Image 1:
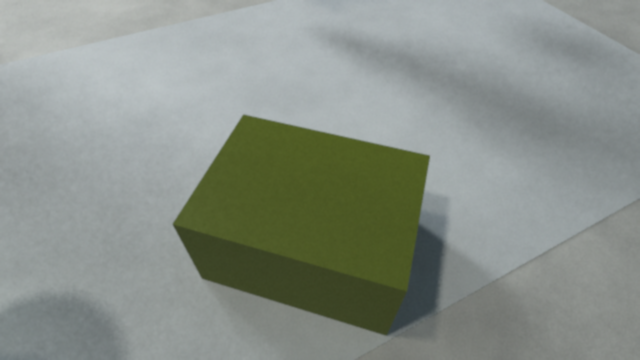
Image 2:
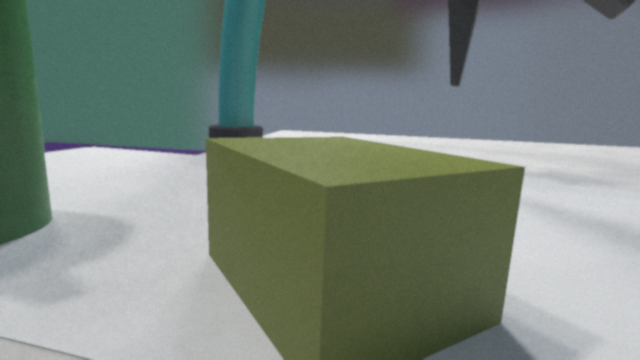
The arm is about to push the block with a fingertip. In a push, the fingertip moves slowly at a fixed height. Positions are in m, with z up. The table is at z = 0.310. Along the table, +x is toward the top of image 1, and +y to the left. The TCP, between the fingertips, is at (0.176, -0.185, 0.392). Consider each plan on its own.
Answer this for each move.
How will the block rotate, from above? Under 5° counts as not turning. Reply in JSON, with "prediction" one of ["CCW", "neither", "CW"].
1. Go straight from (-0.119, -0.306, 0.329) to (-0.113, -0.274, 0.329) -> {"prediction": "CW"}
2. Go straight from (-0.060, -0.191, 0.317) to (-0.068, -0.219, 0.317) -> {"prediction": "neither"}
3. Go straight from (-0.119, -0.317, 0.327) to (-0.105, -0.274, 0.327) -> {"prediction": "CW"}
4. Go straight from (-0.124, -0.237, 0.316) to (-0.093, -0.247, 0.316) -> {"prediction": "neither"}
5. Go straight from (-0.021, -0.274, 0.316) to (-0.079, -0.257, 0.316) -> {"prediction": "CW"}
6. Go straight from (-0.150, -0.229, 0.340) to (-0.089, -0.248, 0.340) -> {"prediction": "neither"}
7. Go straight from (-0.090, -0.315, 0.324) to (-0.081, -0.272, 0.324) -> {"prediction": "neither"}
